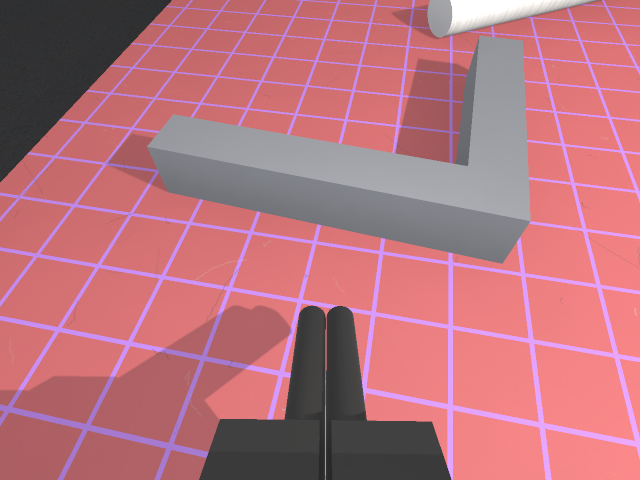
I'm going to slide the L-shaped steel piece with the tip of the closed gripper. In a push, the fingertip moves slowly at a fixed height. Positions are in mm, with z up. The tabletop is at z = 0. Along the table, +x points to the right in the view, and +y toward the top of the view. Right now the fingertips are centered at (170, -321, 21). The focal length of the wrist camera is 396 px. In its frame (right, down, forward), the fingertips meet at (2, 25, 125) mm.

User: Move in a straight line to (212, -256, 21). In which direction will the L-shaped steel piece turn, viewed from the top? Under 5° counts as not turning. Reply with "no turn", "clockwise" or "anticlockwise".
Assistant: anticlockwise

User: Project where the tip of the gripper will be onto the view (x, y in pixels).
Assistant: (426, 173)

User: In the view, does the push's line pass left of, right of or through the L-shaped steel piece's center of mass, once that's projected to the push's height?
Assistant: Right of it
